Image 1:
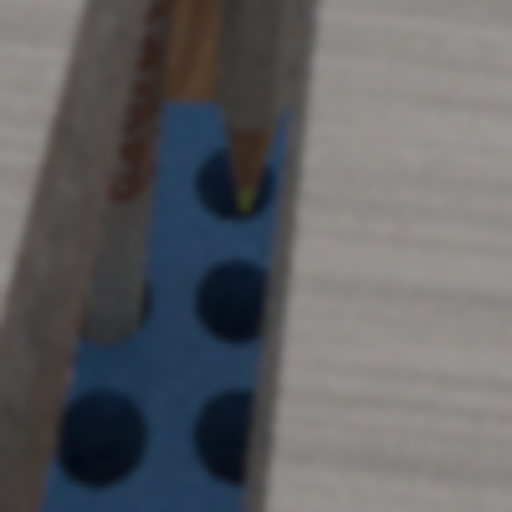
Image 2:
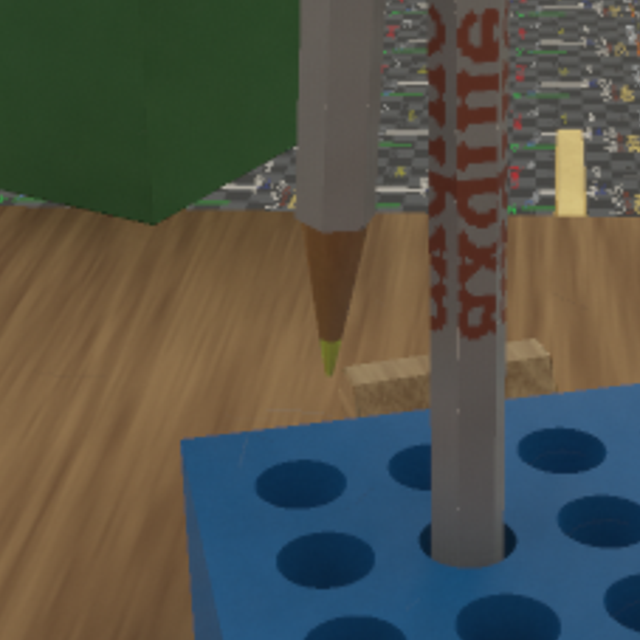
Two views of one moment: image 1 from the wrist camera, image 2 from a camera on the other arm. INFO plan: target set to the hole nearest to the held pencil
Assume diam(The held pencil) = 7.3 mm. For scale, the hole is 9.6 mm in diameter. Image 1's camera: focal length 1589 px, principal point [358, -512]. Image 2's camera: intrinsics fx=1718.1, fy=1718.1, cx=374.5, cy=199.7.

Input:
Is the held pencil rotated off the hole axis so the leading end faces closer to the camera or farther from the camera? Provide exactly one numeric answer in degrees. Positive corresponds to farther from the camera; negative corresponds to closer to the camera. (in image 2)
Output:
3
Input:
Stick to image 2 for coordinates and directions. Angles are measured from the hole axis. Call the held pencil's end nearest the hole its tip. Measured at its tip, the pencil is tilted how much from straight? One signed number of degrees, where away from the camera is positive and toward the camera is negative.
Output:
+3°
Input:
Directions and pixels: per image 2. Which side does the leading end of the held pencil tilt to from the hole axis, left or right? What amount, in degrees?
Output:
4 degrees left
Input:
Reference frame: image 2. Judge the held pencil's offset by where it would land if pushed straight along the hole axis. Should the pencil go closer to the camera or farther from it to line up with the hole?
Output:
Closer
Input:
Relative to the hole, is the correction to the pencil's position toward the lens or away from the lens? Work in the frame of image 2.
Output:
Toward the lens
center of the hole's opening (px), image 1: [237, 301]
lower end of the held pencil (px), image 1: [244, 208]
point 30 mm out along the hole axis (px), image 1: [266, 134]
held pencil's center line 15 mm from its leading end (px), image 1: [251, 111]
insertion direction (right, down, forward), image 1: [-0.14, 0.83, 0.54]
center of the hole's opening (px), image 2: [325, 559]
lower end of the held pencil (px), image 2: [329, 374]
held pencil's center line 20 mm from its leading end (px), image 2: [336, 177]
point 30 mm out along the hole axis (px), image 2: [315, 275]
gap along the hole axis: 19.2 mm
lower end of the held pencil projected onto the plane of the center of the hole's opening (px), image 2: [335, 551]
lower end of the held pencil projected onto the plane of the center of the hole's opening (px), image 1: [227, 311]
